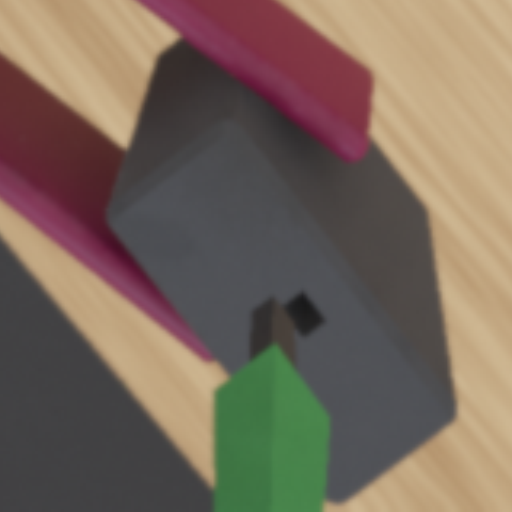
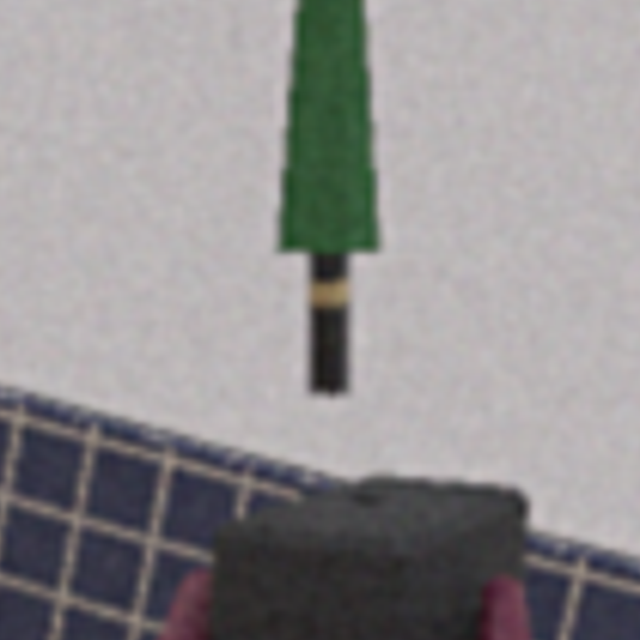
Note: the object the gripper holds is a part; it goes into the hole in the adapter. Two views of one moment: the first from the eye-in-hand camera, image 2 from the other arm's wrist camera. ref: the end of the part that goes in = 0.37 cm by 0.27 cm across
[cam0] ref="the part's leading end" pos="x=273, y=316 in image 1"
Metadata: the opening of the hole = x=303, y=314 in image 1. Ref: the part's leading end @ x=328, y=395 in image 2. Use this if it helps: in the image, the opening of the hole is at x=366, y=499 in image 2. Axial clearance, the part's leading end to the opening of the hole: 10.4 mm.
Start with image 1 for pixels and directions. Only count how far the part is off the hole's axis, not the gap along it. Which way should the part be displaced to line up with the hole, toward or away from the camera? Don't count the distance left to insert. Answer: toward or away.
away
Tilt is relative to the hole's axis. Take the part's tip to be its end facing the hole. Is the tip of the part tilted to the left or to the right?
The tip is tilted to the left.
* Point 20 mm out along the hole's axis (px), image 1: x=299, y=452
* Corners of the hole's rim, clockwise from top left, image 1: x=279, y=308, x=302, y=290, x=326, y=321, x=303, y=338
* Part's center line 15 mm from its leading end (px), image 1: x=270, y=419
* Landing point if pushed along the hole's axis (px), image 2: x=323, y=506
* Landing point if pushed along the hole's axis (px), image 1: x=277, y=255
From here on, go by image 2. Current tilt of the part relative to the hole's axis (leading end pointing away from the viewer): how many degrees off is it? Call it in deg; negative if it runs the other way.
0
